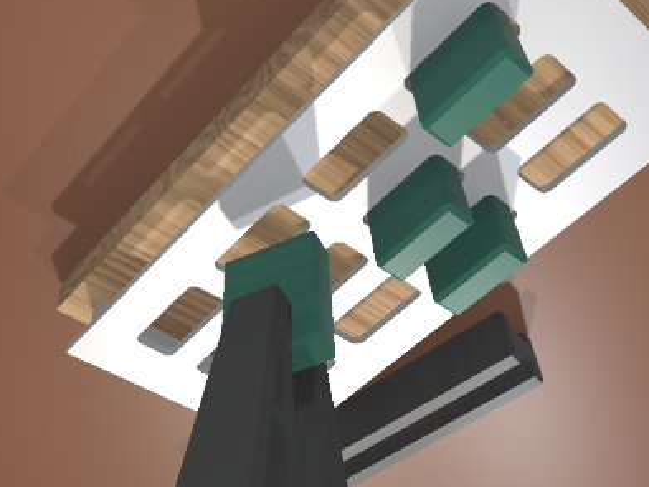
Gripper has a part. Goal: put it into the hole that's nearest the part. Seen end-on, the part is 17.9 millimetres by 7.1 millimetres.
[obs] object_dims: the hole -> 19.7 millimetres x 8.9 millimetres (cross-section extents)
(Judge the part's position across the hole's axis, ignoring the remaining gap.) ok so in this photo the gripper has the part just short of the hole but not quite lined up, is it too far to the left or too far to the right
too far to the right
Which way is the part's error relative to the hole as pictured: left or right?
Right
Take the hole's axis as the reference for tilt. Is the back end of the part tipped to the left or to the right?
left
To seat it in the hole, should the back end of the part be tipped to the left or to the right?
right
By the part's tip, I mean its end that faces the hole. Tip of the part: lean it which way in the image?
Left
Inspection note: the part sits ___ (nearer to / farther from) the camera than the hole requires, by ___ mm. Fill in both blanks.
Nearer to, 3.0 mm
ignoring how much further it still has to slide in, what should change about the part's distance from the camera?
make it farther
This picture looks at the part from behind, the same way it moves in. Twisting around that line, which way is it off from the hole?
Clockwise.
